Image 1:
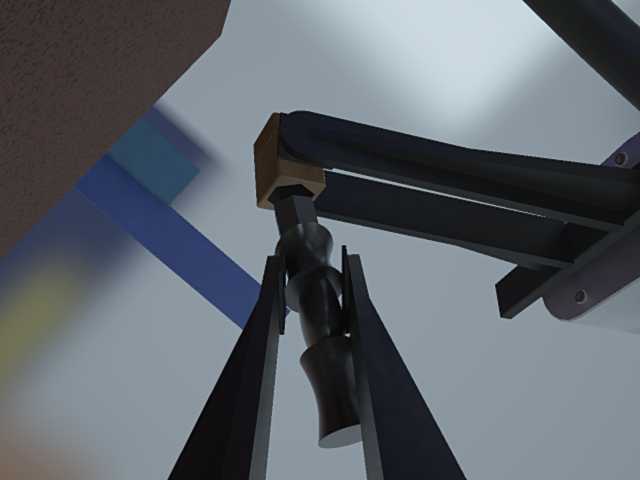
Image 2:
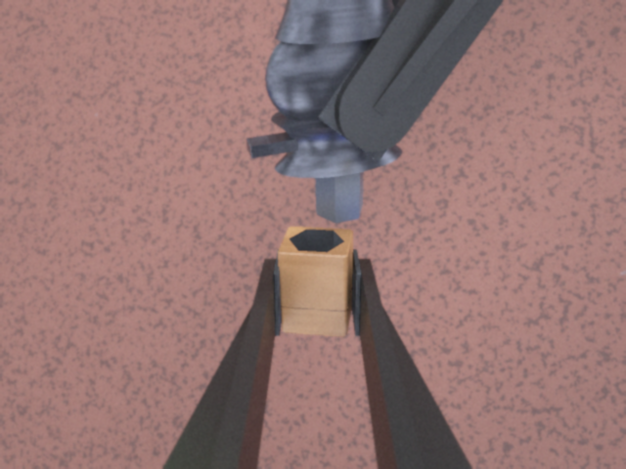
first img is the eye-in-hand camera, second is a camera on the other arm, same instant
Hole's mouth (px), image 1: [290, 197]
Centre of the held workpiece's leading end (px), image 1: [292, 206]
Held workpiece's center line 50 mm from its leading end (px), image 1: [335, 379]
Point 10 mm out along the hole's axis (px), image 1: [293, 226]
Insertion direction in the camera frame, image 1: [-0.10, -0.87, 0.49]
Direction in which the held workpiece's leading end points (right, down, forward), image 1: [-0.23, -0.87, 0.43]
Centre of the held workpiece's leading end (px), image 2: [339, 210]
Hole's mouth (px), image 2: [316, 240]
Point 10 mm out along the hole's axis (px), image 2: [315, 203]
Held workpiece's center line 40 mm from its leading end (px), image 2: [339, 49]
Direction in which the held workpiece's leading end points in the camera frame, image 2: [0.02, 0.82, 0.57]
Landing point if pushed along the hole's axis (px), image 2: [339, 236]
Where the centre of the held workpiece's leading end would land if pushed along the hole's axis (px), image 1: [290, 184]

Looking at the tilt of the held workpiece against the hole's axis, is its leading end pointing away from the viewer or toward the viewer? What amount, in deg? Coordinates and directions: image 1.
Toward, 3°

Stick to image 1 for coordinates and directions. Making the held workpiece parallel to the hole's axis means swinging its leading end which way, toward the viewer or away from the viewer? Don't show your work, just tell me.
Away

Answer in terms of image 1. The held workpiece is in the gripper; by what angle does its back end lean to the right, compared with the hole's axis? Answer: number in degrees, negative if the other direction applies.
7

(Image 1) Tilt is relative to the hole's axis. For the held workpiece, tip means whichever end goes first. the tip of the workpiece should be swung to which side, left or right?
right

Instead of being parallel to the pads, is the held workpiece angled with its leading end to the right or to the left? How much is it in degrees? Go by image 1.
Left, 12°

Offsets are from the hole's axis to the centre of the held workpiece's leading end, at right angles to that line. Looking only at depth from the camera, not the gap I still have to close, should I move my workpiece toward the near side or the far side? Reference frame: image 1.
Toward the far side.

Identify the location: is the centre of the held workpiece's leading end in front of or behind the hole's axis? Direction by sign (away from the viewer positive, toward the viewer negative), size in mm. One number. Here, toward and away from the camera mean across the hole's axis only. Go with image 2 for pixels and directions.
1.7
